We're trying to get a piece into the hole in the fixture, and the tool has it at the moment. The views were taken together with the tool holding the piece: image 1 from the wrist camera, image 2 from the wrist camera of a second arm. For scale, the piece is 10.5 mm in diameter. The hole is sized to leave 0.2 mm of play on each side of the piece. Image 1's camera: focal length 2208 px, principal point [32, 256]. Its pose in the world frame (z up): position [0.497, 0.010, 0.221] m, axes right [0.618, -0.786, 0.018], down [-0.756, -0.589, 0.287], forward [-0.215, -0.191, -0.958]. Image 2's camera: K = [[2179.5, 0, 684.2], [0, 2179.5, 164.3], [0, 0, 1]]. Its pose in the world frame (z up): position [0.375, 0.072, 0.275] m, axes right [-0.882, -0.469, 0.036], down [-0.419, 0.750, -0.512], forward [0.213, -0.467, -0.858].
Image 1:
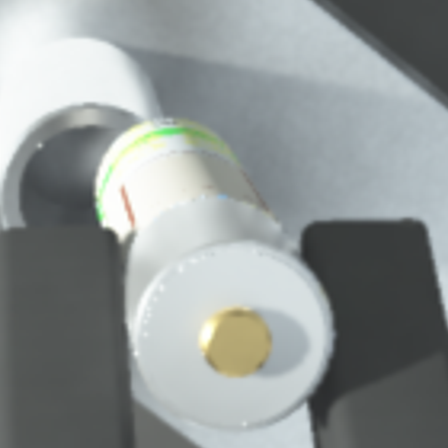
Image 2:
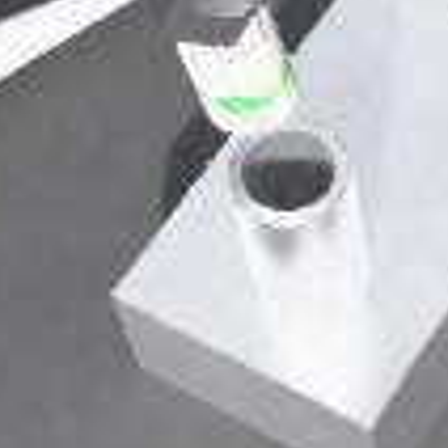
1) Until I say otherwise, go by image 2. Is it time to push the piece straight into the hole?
No. Tilt the piece's rear end 5° to the right, pivoting on its leading end. Shift the piece 1.9 mm to the right and 5.6 mm toward the viewer. Then guide it straight in.
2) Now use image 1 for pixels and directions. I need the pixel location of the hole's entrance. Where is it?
[90, 195]
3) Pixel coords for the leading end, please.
[169, 190]
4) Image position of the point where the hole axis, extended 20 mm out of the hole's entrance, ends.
[103, 273]
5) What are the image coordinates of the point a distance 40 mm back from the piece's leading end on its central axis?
[226, 320]
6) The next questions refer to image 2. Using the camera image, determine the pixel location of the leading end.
[252, 95]
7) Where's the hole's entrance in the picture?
[288, 170]
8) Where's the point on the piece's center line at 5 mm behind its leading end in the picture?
[242, 71]
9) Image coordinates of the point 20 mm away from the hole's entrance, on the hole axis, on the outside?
[266, 74]
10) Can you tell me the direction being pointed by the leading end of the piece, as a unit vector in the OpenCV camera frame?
[0.05, 0.50, 0.87]
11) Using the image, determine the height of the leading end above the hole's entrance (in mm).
8.2 mm
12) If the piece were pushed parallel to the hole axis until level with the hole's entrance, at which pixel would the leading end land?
[262, 134]
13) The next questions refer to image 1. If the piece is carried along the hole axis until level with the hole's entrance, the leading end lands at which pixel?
[161, 162]
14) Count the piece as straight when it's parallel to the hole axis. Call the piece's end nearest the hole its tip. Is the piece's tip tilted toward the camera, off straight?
No.
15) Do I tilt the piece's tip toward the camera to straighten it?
Yes.
